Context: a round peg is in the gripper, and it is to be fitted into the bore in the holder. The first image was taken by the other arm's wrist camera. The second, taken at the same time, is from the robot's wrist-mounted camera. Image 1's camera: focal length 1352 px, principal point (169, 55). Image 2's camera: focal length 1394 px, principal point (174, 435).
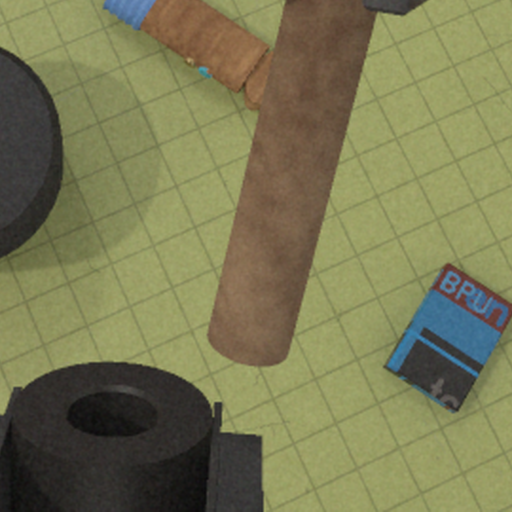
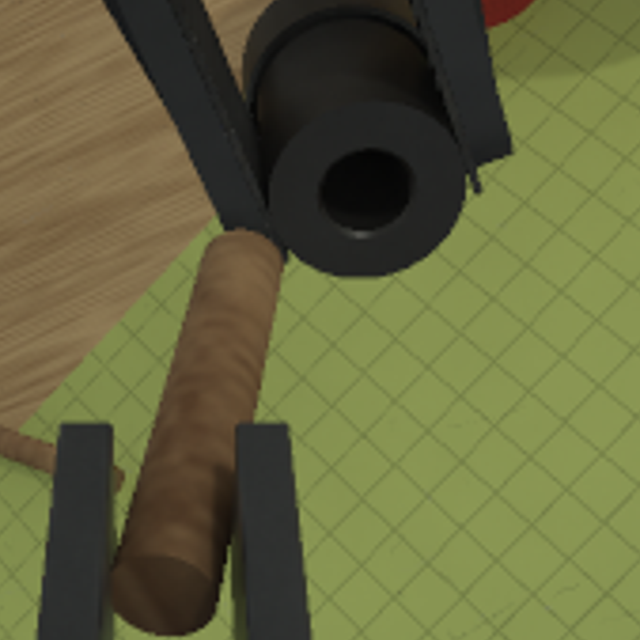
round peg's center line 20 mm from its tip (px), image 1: (289, 174)
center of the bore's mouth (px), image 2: (367, 194)
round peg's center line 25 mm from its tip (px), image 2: (209, 401)
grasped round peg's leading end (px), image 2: (242, 266)
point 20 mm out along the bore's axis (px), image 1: (119, 243)
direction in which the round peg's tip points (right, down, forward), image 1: [-0.19, 0.92, 0.33]
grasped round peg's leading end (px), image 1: (247, 342)

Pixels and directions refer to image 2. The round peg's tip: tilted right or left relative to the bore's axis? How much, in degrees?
9.3° right

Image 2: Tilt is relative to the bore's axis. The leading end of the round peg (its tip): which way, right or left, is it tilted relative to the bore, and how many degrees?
Right, 9.3°

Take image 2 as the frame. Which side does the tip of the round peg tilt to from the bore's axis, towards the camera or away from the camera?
away
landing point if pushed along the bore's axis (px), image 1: (241, 434)
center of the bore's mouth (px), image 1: (112, 410)
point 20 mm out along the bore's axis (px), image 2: (389, 287)
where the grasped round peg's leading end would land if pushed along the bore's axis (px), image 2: (237, 216)

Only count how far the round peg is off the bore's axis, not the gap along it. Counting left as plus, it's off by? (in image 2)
14.7 mm
